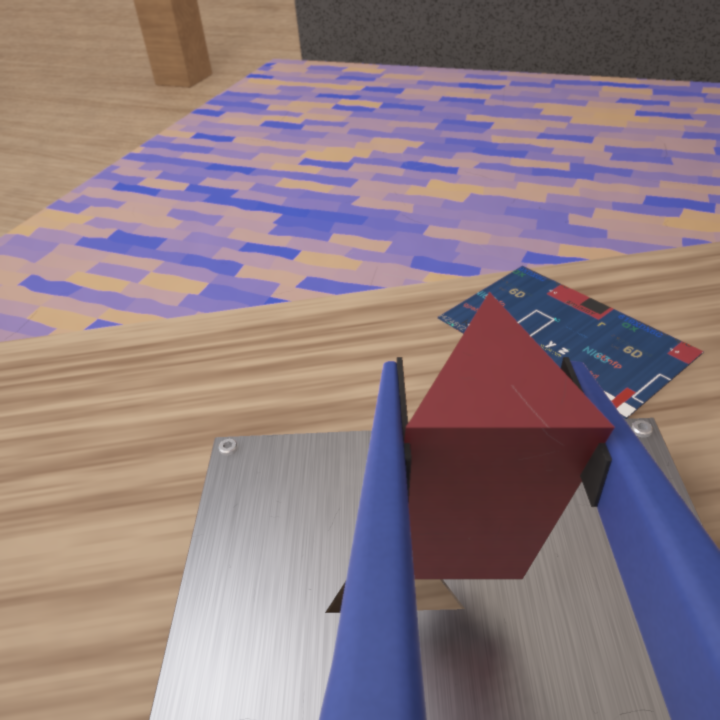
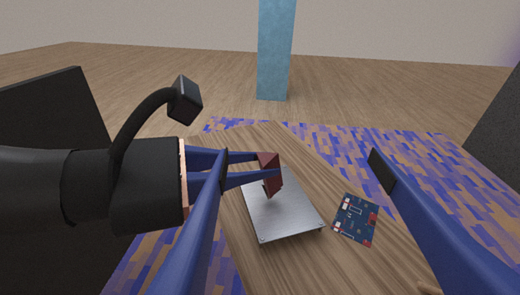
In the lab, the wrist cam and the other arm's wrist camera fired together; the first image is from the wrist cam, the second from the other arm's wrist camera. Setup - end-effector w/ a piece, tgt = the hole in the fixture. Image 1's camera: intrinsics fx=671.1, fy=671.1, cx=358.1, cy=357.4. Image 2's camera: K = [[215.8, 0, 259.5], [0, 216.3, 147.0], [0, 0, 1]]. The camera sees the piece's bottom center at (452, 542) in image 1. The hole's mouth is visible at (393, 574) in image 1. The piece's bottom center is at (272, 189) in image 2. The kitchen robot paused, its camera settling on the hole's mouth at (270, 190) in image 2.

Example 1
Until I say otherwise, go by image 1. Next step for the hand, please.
Tilt the piece's upper end 5 degrees left and 13 degrees farther from the camera, pivoting on its bottom. Move the piece 15 mm left and 3 mm farther from the camera. Then guide it straight in.
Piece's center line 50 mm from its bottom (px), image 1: (485, 434)
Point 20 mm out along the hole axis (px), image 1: (389, 527)
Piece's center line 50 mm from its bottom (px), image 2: (267, 166)
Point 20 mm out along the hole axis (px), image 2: (271, 181)
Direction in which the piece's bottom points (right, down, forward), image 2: [0.16, 0.73, 0.67]
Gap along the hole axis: 18 mm
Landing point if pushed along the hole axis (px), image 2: (271, 197)
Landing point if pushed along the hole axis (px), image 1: (451, 585)
